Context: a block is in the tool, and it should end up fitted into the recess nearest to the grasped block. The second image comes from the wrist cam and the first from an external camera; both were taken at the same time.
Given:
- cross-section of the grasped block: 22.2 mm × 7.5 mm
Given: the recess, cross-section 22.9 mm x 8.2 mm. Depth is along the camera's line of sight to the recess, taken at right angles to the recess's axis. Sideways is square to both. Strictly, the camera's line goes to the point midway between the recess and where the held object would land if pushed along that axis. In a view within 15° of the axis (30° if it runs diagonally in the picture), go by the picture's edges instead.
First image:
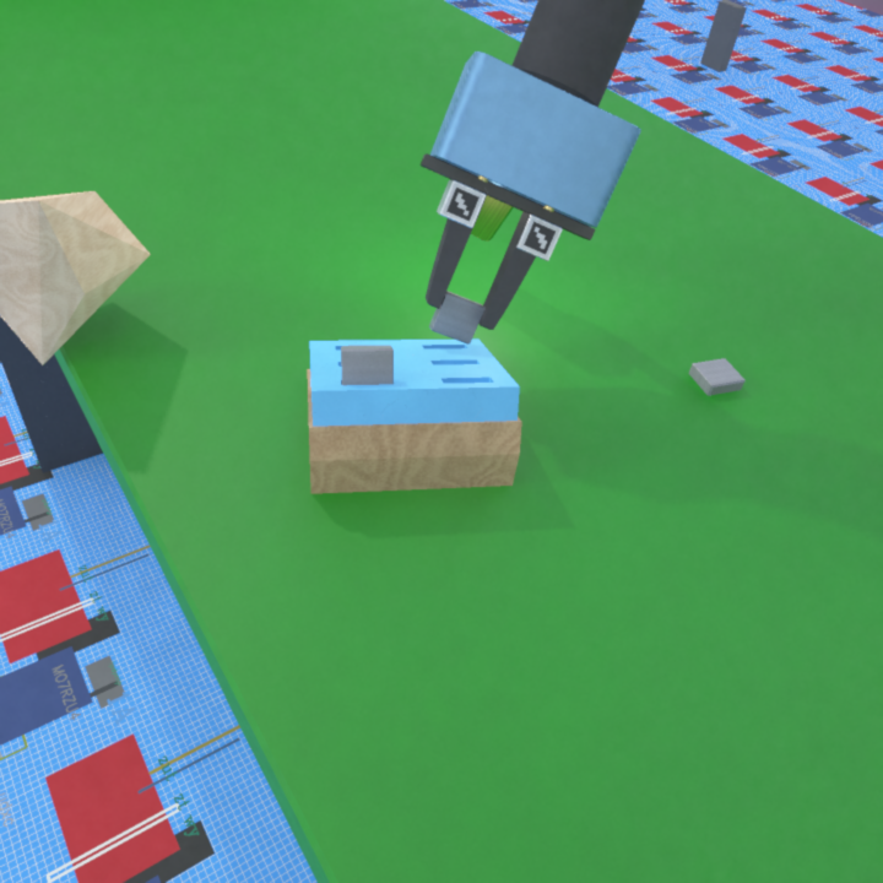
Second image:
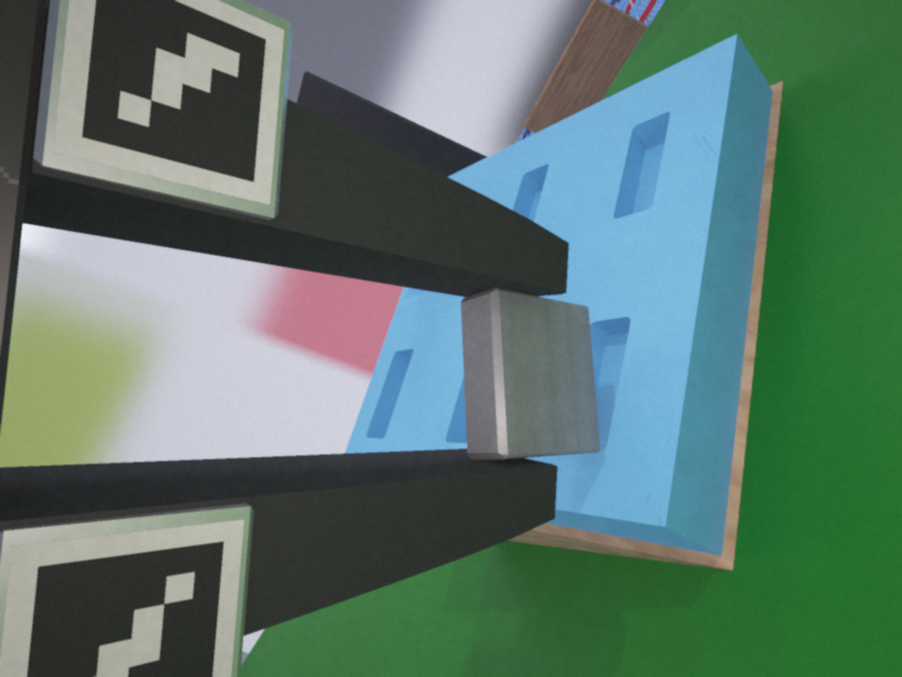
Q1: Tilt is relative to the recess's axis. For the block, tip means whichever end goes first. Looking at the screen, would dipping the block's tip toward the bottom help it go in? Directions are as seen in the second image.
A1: Yes
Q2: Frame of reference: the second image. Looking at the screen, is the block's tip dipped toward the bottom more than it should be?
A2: No
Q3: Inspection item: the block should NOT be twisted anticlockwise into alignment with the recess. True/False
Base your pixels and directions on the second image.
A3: True
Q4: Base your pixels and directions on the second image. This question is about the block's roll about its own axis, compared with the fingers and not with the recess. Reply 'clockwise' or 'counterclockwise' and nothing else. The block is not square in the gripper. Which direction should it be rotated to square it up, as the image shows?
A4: clockwise
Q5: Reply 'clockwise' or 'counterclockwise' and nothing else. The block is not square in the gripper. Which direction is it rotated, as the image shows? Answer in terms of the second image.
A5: counterclockwise
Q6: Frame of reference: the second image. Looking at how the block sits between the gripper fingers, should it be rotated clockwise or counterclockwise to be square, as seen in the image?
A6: Clockwise
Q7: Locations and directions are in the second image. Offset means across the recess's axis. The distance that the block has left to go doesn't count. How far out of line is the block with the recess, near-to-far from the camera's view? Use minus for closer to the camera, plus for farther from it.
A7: -1 mm
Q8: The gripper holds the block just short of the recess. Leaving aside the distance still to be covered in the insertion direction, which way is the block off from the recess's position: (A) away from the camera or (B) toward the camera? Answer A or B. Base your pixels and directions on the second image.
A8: B
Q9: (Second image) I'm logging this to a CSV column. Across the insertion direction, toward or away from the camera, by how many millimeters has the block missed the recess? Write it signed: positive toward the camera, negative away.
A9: 1
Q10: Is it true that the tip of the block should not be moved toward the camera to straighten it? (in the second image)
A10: No
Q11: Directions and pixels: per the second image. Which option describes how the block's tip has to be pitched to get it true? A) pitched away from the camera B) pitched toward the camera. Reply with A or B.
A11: B
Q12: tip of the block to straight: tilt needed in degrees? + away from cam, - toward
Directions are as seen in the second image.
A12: -11.4°
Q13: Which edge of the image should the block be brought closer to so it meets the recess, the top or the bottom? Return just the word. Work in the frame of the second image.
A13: top
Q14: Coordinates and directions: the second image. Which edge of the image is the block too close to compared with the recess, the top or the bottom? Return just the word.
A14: bottom
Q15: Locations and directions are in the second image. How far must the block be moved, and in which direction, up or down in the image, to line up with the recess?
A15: 2 mm up
